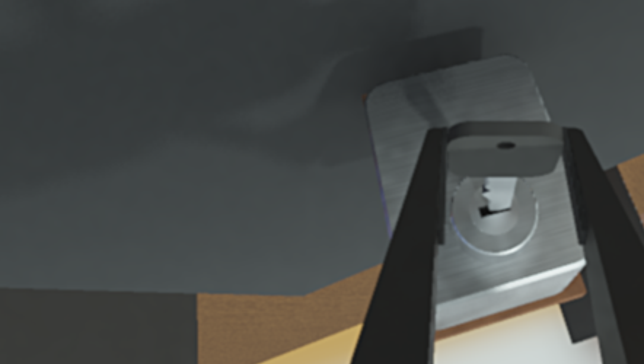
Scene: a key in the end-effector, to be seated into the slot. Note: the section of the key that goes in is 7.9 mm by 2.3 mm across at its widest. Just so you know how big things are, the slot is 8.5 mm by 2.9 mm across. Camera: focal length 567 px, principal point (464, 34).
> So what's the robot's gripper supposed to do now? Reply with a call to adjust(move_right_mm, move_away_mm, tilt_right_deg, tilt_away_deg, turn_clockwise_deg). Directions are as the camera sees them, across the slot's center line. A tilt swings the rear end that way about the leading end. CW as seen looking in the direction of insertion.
adjust(0.0, -0.7, 0, 0, -15)

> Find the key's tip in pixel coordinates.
(494, 206)

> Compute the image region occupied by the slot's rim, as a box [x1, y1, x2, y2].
[477, 199, 510, 218]

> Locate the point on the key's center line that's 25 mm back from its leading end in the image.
(499, 174)

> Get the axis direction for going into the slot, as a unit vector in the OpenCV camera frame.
[0.00, 0.55, 0.83]

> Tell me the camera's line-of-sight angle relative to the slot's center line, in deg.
17

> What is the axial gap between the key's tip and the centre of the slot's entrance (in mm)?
0

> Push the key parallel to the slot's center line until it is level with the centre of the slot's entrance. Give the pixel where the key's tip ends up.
(494, 206)

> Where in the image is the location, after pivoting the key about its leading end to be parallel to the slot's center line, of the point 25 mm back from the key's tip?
(499, 174)

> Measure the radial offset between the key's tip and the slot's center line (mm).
1
